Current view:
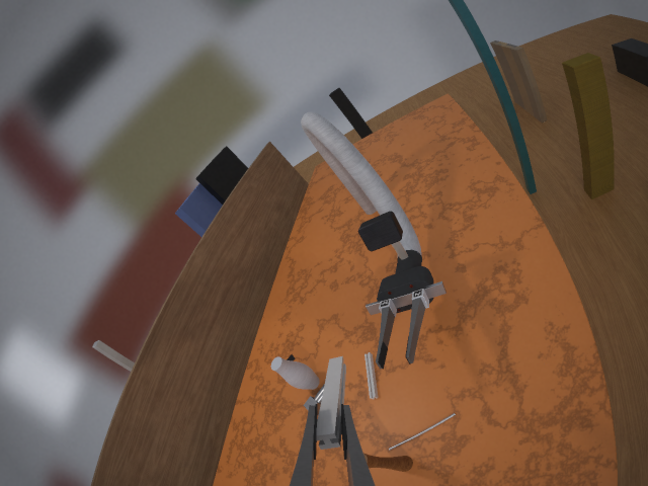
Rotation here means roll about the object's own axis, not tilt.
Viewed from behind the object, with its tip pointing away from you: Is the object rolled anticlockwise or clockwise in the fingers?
Anticlockwise
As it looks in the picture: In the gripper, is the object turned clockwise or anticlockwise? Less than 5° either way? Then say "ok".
Anticlockwise
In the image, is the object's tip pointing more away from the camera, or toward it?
Away
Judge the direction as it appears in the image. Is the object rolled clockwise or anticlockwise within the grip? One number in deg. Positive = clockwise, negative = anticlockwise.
-18
